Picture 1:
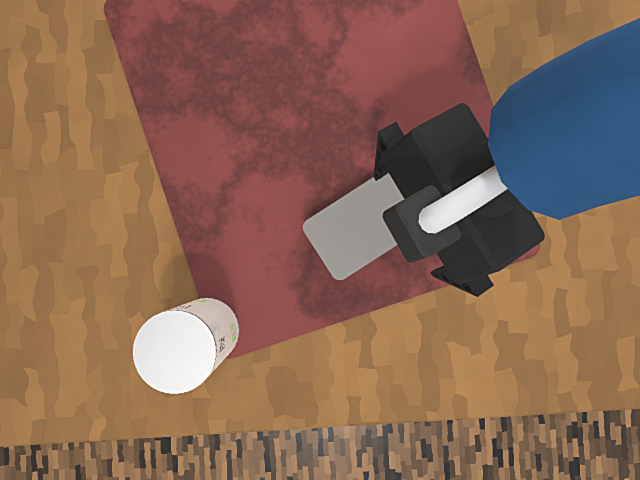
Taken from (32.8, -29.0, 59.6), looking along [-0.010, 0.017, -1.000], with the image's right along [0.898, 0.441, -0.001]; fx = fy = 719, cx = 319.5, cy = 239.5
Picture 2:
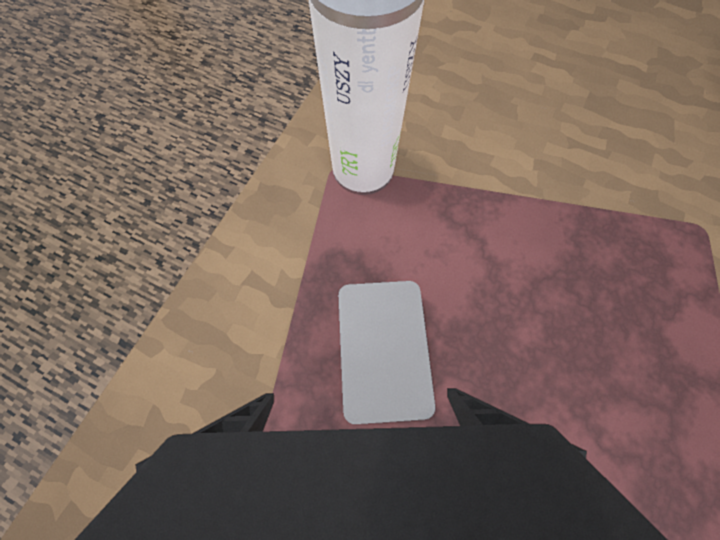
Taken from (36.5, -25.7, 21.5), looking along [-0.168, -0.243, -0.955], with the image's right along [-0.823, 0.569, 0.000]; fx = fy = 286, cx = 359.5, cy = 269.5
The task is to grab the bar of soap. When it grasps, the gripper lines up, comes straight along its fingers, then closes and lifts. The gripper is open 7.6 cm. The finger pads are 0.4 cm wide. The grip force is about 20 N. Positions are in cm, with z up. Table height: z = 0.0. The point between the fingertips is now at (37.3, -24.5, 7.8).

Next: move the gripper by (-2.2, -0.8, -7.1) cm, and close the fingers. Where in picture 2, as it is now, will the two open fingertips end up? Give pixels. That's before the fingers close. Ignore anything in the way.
(325, 354) and (434, 351)

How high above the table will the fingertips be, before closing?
0.7 cm

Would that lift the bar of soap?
Yes.
